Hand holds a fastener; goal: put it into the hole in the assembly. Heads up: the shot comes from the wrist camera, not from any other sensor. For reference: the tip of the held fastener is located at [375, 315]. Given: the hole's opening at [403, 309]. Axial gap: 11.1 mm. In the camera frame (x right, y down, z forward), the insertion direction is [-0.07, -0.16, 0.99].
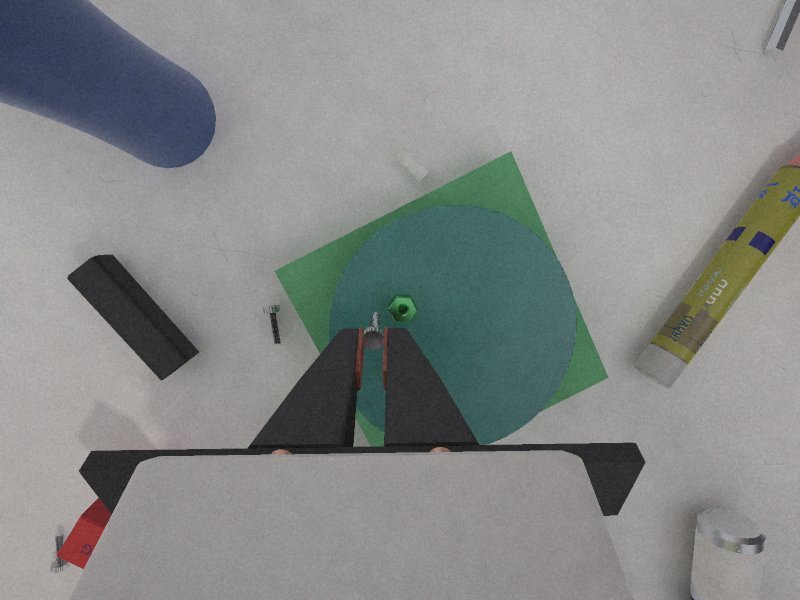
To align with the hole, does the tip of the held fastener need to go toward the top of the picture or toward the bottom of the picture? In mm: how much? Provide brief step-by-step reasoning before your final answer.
Tip at [375, 315], hole at [403, 309]
Gap along the axis ≈ 11.1 mm
Pushed straight in, it lands at [374, 310]
Its miss has a component of 0.1 px toward the bottom of the picture
Scale that way ≈ 2.63 px/mm
Offset = 0.1 / 2.63 = 0.0 mm
Final answer: 0.0 mm
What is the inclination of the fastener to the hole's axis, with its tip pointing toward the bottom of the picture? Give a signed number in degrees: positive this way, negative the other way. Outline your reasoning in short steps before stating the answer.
Tip at [375, 315]
10 mm back along its center line: [373, 329]
If it were straight, that would be at [375, 321]
The difference has a component of 8.3 px toward the bottom of the picture
At about 2.98 px/mm, that's 8.3 / 2.98 = 2.8 mm
Its rear end leans asin(2.8 / 10) = 16° that way, so its tip points toward the top of the picture
Final answer: -16
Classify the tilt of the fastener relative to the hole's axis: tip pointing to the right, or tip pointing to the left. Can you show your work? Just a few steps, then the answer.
Tip at [375, 315]
10 mm back along its center line: [373, 329]
If it were straight, that would be at [375, 321]
The difference has a component of 1.9 px to the left
At about 3.04 px/mm, that's 1.9 / 3.04 = 0.6 mm
Its rear end leans asin(0.6 / 10) = 3° that way, so its tip points to the right
Final answer: Right
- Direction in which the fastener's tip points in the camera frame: [0.00, -0.43, 0.91]
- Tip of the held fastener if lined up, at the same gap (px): [405, 315]
